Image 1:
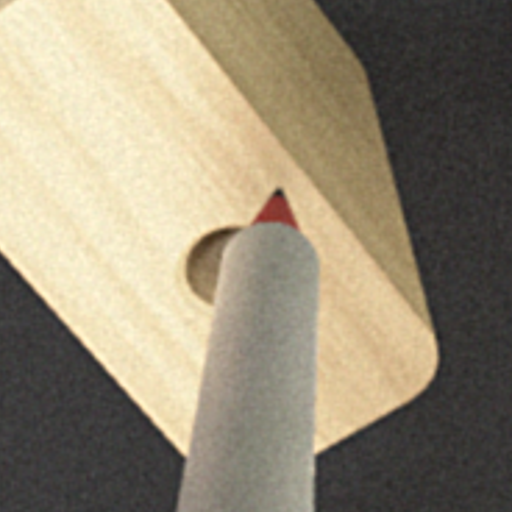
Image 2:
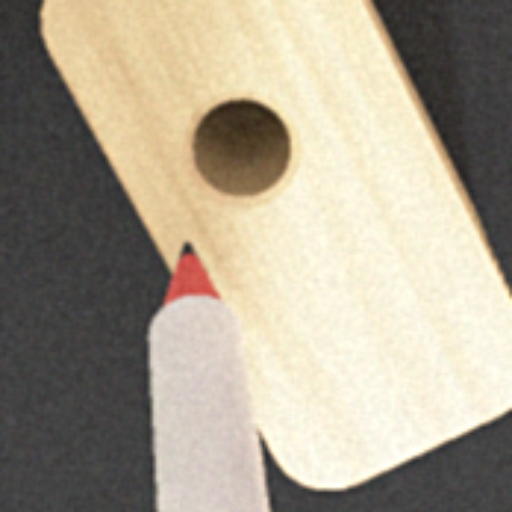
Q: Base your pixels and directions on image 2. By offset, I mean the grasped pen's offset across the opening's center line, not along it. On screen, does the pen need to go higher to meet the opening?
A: Yes
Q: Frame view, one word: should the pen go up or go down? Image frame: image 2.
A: up
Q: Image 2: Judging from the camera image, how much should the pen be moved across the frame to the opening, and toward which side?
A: 6.6 mm toward the right
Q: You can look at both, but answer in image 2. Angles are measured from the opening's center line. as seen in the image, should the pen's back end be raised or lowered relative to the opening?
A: it should be raised.
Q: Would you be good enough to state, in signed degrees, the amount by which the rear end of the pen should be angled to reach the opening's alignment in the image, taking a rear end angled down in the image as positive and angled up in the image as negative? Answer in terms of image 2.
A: -12°
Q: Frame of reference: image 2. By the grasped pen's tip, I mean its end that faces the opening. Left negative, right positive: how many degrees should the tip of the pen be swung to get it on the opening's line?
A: 5°
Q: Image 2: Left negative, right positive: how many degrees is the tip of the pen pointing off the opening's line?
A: -5°
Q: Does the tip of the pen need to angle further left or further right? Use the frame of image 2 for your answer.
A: Further right
